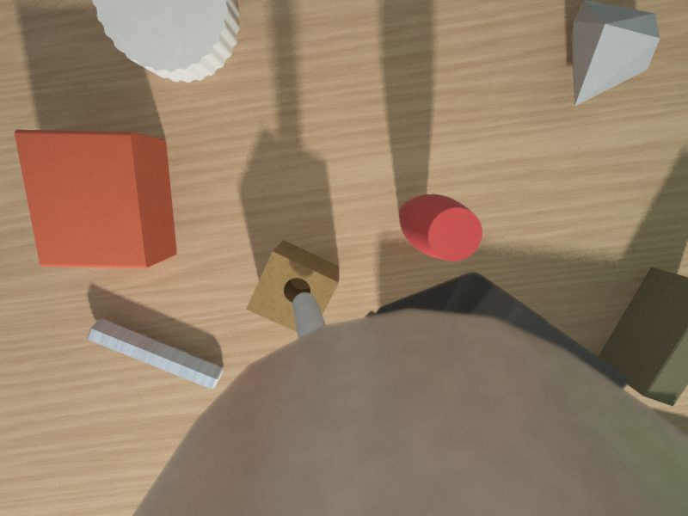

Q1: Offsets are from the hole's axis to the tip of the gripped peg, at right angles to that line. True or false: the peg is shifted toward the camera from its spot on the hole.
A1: False

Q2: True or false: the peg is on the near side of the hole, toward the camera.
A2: False

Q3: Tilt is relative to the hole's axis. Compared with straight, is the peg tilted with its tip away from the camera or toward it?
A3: It's tilted with its tip away from the camera.

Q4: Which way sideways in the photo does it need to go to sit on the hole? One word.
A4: left

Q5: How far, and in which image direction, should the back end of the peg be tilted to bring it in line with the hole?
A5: 10.8° to the left

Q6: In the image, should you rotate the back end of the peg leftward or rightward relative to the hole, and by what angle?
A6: Leftward, 10.8°
